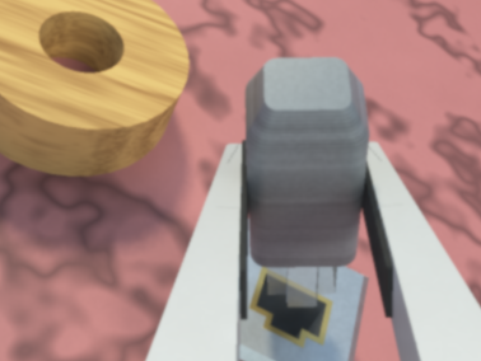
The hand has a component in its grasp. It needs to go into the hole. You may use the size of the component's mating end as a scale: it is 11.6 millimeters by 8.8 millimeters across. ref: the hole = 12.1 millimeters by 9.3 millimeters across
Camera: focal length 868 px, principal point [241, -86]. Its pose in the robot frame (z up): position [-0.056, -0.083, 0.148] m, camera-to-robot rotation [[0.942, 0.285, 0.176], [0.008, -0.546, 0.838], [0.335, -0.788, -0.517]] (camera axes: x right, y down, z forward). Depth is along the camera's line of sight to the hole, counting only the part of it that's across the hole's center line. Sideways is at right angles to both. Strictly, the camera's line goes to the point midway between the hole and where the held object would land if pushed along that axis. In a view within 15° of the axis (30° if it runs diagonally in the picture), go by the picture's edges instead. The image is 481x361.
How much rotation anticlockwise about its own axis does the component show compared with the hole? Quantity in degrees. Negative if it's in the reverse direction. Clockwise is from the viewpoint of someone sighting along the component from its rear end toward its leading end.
18
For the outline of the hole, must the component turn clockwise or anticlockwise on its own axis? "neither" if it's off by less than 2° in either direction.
clockwise
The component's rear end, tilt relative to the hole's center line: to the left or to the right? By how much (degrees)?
left, 14°
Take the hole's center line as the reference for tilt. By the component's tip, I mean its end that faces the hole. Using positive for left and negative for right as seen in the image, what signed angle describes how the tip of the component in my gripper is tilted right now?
-14°
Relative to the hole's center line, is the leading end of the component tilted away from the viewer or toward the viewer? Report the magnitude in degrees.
away, 17°
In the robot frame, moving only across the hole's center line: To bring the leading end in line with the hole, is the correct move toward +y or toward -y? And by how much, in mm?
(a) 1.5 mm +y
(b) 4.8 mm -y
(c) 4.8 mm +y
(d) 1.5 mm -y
d
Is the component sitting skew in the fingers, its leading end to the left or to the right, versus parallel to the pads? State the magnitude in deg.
0°
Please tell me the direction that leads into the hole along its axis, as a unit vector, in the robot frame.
[0.00, 0.00, -1.00]
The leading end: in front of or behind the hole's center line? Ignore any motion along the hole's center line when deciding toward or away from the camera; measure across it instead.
behind
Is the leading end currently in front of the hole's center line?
no
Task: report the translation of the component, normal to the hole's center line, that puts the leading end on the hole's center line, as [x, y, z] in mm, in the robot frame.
[0.7, -1.5, 0.0]
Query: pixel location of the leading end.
[300, 276]
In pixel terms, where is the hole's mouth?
[291, 304]
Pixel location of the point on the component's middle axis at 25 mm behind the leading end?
[303, 196]
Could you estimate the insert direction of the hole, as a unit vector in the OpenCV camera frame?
[-0.33, 0.79, 0.52]
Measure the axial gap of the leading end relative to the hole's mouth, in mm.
6.2 mm
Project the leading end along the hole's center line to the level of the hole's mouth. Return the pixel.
[287, 296]
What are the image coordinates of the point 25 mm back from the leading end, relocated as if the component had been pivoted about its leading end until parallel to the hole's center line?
[357, 187]
